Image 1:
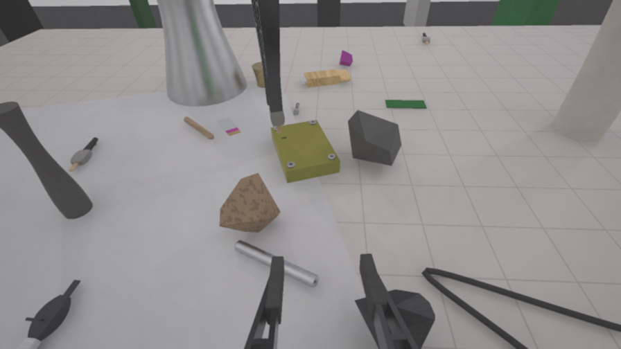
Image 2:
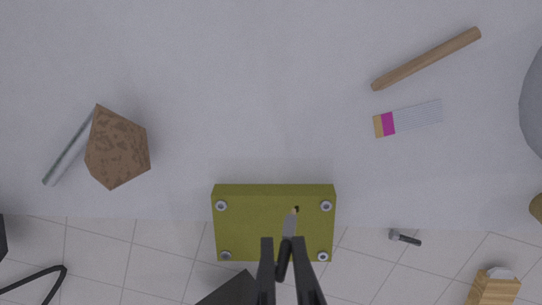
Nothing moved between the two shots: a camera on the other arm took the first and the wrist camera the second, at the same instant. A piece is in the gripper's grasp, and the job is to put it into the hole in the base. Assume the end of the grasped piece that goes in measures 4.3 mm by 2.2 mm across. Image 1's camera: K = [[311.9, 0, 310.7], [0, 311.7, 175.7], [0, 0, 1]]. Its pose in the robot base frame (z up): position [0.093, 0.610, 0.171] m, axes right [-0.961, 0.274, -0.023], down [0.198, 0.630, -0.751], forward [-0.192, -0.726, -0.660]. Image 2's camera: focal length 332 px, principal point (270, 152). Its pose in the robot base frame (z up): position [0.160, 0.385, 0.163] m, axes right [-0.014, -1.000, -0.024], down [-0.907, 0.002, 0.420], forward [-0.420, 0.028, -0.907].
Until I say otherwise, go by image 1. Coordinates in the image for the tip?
(279, 132)

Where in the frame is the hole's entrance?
(284, 137)

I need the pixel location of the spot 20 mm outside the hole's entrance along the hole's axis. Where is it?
(282, 118)

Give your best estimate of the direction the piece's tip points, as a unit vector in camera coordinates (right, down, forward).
[0.03, 0.64, 0.77]

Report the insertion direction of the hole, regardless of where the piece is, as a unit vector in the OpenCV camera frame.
[0.02, 0.75, 0.66]

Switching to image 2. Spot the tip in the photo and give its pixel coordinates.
(293, 211)

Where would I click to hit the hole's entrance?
(296, 209)

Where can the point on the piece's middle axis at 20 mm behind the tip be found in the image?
(288, 234)

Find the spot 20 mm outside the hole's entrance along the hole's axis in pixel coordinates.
(298, 232)

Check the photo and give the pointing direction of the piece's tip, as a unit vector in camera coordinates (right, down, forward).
[0.18, -0.37, 0.91]

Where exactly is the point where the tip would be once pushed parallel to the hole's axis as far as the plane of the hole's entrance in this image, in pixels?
(293, 203)

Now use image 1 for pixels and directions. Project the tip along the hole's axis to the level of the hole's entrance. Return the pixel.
(280, 139)

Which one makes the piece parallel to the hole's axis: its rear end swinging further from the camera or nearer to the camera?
Further

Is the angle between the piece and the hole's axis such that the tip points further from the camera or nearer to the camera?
Further

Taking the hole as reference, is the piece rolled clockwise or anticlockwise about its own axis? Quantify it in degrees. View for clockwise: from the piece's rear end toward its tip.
Hard to tell from this view: somewhere between 22 degrees clockwise and 14 degrees anticlockwise. I'd look again from closer, or from another side.

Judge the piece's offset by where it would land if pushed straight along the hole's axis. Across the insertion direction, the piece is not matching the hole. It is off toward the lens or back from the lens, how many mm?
Toward the lens, 3 mm.

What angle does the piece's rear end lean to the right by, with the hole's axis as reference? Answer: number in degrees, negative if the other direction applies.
-2

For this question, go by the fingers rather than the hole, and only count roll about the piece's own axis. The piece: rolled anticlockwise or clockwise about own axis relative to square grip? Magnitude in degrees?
Can't tell exactly from this view: probably between 11 degrees clockwise and 24 degrees anticlockwise. I'd look again from closer, or from another side.

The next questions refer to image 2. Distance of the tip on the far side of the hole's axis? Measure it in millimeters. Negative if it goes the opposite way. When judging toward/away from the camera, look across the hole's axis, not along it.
-4

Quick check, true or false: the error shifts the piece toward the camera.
True
